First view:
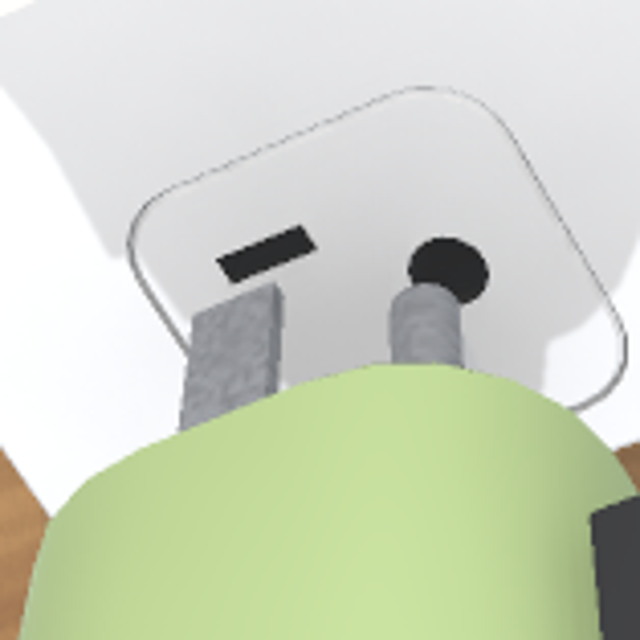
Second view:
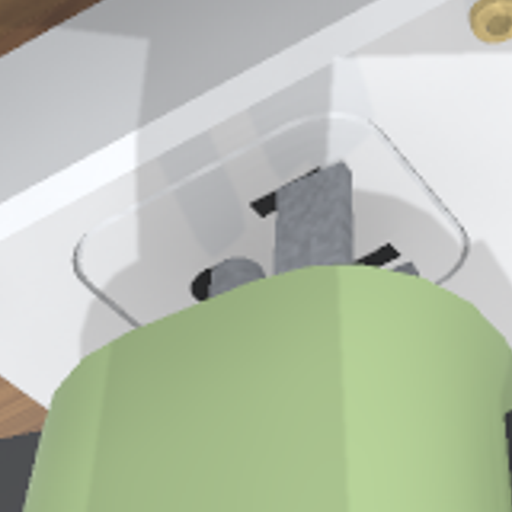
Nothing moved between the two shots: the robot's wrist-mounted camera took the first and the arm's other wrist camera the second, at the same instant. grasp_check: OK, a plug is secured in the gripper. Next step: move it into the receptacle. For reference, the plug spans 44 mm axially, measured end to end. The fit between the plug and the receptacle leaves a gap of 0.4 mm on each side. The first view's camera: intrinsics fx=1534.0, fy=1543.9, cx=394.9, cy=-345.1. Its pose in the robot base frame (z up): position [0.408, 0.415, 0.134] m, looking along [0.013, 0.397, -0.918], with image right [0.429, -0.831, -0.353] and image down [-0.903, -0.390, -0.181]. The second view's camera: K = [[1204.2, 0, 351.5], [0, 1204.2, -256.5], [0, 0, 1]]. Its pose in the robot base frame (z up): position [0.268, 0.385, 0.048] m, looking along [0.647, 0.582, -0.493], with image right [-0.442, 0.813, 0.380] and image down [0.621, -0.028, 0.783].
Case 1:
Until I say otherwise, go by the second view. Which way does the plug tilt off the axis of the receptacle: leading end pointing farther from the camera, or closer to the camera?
farther

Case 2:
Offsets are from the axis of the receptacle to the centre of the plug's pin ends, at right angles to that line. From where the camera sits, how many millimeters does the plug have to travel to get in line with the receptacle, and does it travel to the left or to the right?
2 mm, to the left

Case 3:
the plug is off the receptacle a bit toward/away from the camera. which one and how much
toward, 2 mm

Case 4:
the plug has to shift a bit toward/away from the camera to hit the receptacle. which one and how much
away, 2 mm

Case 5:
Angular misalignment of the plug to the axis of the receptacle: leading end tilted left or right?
right

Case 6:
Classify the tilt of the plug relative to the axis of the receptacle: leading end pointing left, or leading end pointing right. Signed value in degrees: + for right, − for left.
8

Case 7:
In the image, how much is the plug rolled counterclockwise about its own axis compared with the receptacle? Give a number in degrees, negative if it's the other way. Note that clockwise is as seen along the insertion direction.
-2
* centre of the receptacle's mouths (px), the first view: (374, 301)
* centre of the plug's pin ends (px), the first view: (349, 335)
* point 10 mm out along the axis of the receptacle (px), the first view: (352, 409)
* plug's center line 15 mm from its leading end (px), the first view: (346, 534)
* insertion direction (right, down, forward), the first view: [0.13, -0.28, 0.95]
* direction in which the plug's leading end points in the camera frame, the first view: [-0.02, -0.39, 0.92]
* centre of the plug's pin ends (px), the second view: (297, 249)
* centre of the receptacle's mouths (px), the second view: (277, 256)
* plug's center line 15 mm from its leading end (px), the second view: (292, 403)
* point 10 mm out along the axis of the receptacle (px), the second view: (291, 361)
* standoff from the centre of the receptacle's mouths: 1 mm
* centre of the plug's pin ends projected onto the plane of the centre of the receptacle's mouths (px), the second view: (295, 238)
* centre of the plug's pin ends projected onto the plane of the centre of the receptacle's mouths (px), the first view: (351, 324)
